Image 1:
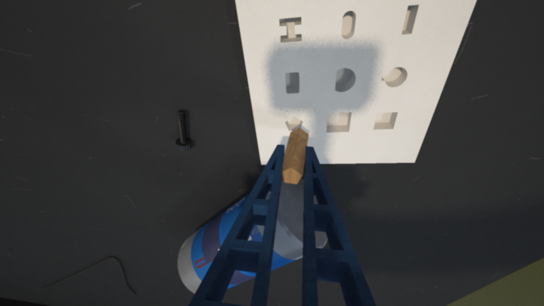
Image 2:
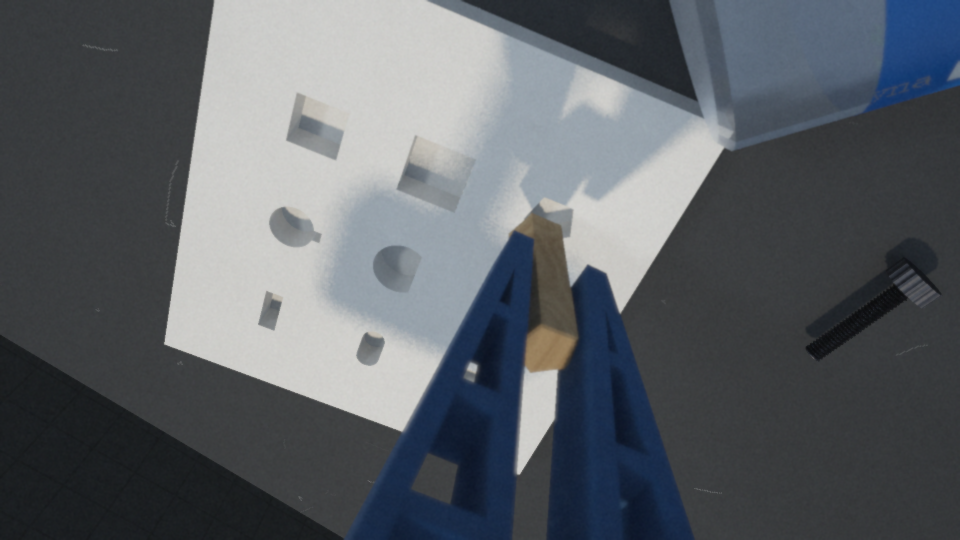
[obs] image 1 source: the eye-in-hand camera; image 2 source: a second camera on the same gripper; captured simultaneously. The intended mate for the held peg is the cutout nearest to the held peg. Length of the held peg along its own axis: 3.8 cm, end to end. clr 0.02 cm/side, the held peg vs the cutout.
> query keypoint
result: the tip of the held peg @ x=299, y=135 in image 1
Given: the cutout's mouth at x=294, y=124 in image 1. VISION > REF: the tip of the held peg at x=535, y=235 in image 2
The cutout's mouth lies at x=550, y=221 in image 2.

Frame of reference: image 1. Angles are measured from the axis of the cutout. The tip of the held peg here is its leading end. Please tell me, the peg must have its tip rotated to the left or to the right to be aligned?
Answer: To the left.
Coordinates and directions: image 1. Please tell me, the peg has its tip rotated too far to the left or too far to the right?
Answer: Too far to the right.
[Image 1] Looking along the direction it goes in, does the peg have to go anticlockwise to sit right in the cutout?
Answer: Yes
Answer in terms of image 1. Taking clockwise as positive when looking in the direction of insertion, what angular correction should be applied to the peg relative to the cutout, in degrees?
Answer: -5°
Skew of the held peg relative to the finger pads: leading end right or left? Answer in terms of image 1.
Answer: Right
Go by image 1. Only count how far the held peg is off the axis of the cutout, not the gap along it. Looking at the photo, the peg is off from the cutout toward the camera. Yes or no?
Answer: No
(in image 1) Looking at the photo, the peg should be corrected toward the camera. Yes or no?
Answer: Yes
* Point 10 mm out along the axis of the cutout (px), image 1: x=293, y=132
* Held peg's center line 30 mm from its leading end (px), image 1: x=292, y=166
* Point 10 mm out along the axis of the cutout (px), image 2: x=548, y=242
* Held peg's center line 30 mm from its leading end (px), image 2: x=543, y=322
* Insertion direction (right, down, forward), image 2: [0.13, -0.52, 0.84]
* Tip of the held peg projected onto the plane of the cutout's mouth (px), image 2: x=538, y=211
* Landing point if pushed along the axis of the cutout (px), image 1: x=299, y=125
